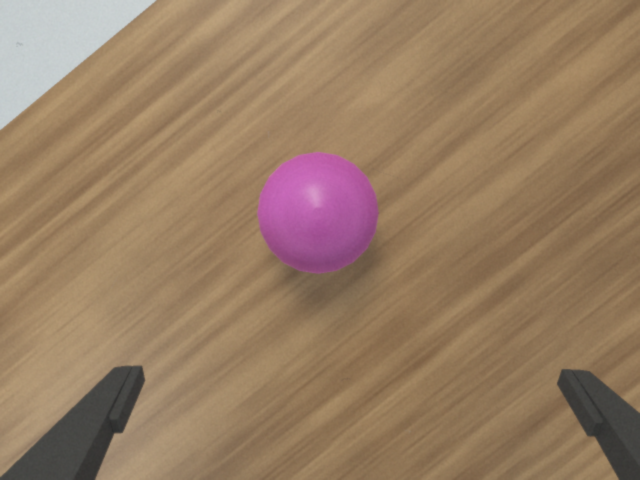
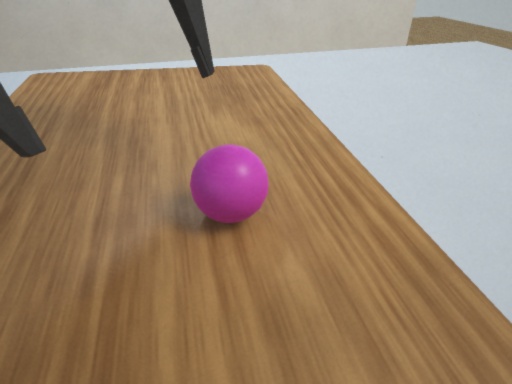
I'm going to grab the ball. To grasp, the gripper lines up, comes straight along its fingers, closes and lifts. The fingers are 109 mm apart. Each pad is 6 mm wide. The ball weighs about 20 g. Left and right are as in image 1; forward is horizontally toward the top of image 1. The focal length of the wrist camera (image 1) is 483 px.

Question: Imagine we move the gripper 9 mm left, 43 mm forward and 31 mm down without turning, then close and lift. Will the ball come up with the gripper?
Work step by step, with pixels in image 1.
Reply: Open fingertips: (148, 207) and (487, 211)
Their height above the table: 26 mm
Way in: clear.
The fingers overlap it by 15 mm from their tips.
Width at the pads: 38 mm
Once gripped, the pads press on it about 10° from head-on.
Weight: about 20 g
Center of mass: (318, 213)
The pads can hold that.
Answer: Yes.

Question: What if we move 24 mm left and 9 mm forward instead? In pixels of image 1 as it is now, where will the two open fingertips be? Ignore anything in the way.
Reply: (50, 337) and (468, 340)

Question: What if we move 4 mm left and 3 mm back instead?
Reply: (127, 381) and (541, 385)

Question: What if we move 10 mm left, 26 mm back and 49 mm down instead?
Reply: (166, 398) and (463, 400)

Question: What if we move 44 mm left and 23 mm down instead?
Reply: (27, 347) and (380, 350)
